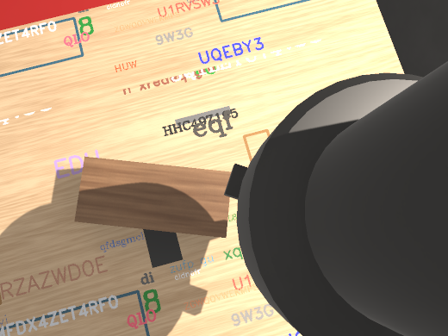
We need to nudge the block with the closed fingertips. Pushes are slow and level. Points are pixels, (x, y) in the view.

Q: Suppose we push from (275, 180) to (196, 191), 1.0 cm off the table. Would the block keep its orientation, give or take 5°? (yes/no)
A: yes

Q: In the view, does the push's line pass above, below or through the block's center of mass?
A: Through it

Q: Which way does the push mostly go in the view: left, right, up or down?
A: left
